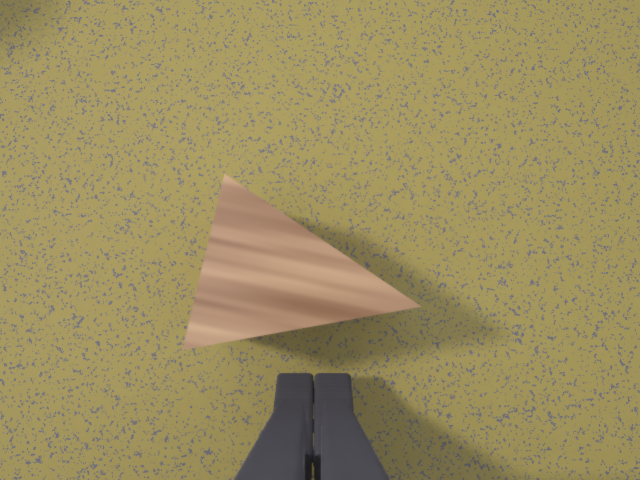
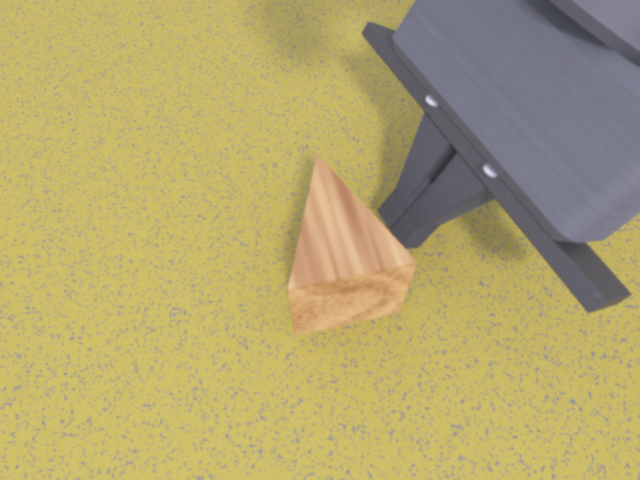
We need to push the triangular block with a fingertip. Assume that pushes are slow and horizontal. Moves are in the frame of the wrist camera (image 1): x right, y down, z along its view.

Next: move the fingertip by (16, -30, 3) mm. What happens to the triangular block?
It slides, and turns counterclockwise by about 30° (seen from above).

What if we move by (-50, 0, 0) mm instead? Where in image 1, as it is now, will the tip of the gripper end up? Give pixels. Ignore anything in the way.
(142, 386)
